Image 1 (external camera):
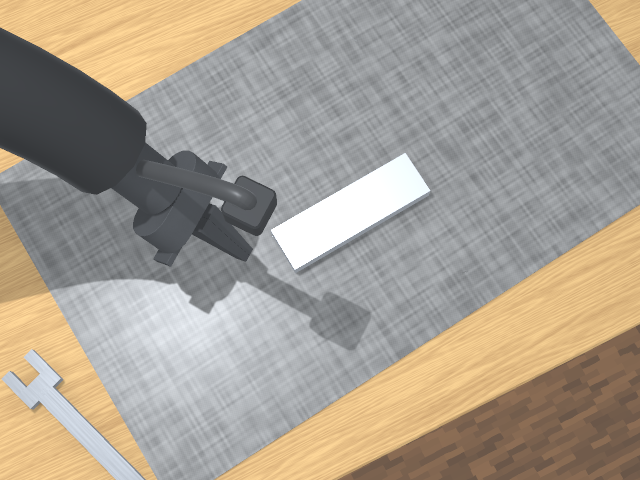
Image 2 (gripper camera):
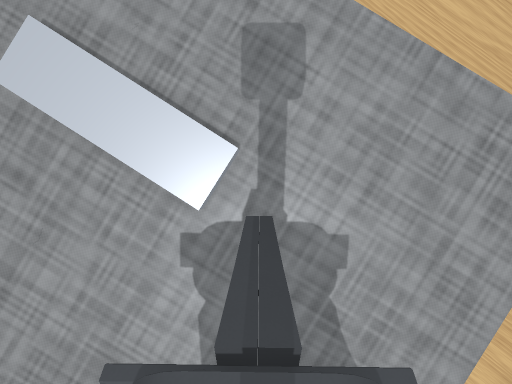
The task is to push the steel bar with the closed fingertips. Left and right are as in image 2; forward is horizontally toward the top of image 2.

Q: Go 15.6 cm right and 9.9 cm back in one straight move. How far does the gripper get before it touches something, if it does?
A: All the way
